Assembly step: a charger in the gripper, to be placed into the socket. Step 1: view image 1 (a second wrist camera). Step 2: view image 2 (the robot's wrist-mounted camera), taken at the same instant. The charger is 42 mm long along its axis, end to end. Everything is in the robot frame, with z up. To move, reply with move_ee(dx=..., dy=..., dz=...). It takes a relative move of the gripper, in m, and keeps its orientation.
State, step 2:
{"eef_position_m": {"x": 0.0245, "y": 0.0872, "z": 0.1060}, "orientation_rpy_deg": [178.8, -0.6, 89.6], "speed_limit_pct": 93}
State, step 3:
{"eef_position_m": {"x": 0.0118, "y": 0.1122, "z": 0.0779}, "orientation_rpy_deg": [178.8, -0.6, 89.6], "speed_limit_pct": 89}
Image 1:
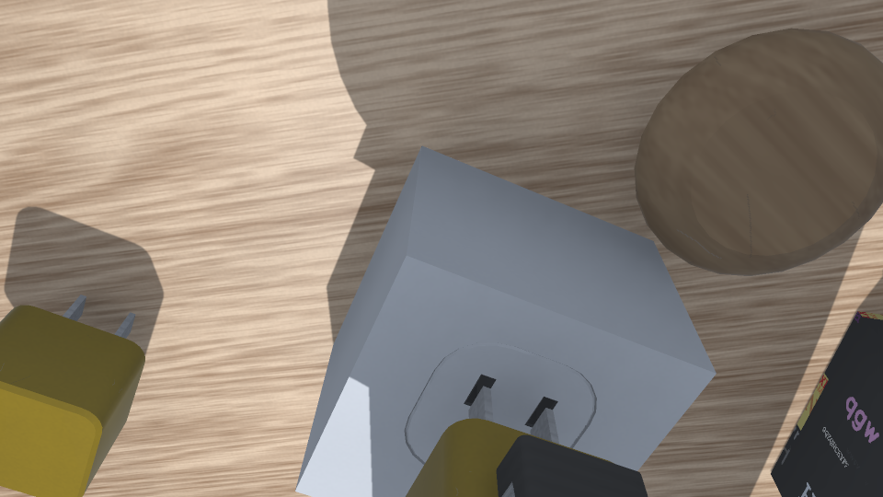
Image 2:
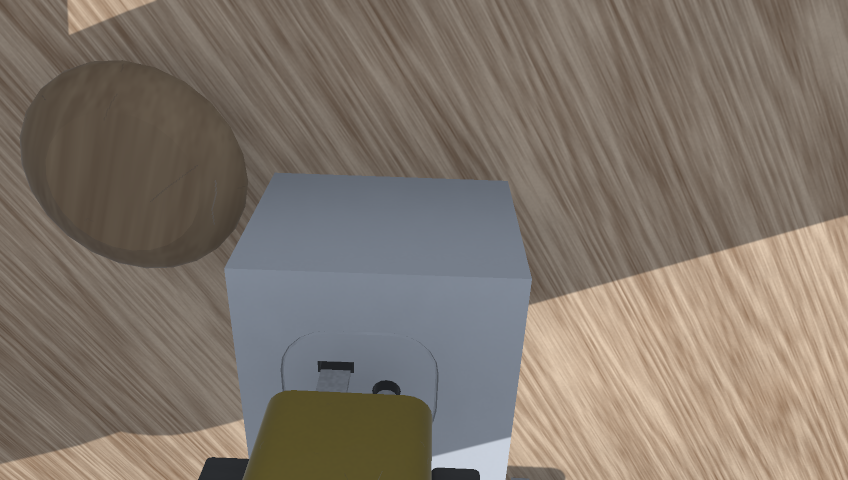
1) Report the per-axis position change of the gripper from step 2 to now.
{"x": -0.0127, "y": 0.0250, "z": -0.0281}
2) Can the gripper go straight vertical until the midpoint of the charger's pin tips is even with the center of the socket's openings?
move_ee(dx=0.0000, dy=0.0000, dz=-0.0016)
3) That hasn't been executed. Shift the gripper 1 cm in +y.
move_ee(dx=0.0000, dy=0.0100, dz=0.0000)
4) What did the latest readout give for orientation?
[178.8, -0.6, 89.6]
